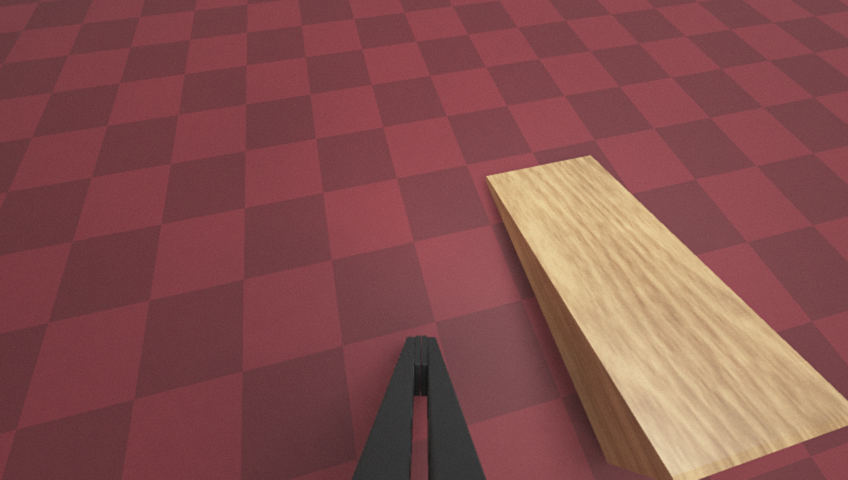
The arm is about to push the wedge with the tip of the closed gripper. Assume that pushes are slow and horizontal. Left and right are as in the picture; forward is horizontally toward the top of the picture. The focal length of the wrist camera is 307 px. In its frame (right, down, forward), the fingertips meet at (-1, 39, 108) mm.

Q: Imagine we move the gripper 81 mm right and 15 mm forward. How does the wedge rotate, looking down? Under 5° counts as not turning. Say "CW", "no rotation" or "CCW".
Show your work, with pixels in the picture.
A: The push goes from (421, 349) to (636, 308).
In the picture, it goes mostly right.
The center of mass is at (631, 306). Projected to the push's height, it's at (623, 310).
The push's line passes through the center of mass.
Pushing right, through the center of mass, slides it with almost no turn.
Answer: no rotation
